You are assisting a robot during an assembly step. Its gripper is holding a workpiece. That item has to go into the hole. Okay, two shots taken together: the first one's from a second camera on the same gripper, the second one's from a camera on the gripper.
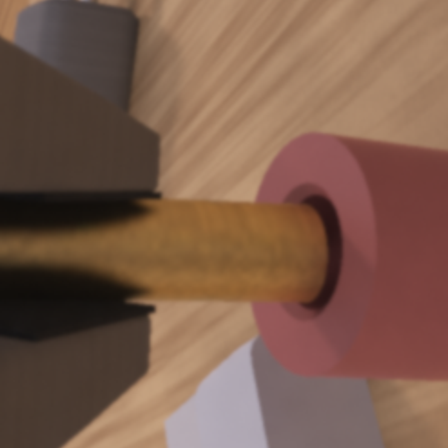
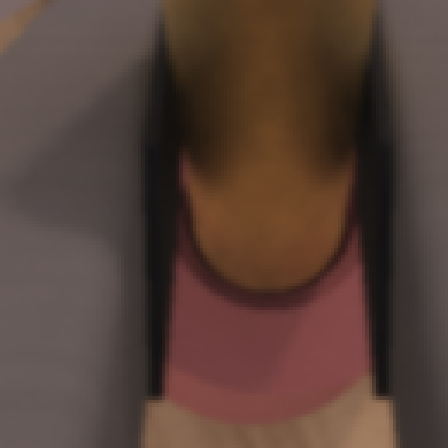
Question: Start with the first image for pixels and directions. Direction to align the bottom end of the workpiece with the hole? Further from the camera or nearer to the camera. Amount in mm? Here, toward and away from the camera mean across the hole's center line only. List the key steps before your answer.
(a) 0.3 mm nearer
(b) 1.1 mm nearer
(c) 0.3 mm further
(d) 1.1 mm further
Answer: Tip at (303, 253), hole at (303, 250)
Gap along the axis ≈ 0.6 mm
Pushed straight in, it lands at (309, 253)
Its miss has a component of 5.3 px nearer to the camera
Scale that way ≈ 4.96 px/mm
Offset = 5.3 / 4.96 = 1.1 mm
Answer: d
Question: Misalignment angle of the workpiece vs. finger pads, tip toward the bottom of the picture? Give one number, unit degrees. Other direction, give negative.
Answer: 0
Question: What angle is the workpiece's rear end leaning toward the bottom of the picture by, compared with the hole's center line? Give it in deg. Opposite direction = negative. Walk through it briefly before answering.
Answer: Tip at (303, 253)
30 mm back along its center line: (25, 245)
If it were straight, that would be at (31, 229)
The difference has a component of 17.0 px toward the bottom of the picture
At about 10.43 px/mm, that's 17.0 / 10.43 = 1.6 mm
Its rear end leans asin(1.6 / 30) = 3° that way, so its tip points toward the top of the picture
Answer: 3
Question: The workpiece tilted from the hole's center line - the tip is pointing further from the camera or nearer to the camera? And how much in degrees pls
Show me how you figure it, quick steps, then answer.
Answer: If it were straight, the workpiece would be seen about 59° from end-on
It's seen about 63° from end-on
Its rear end leans 63 - 59 = 4° further from the camera, so its tip points nearer to the camera
Answer: nearer, 4 degrees
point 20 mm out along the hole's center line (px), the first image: (131, 235)
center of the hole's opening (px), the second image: (270, 203)
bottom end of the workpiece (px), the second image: (268, 217)
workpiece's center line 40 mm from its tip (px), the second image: (268, 7)
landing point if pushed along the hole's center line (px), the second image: (268, 219)
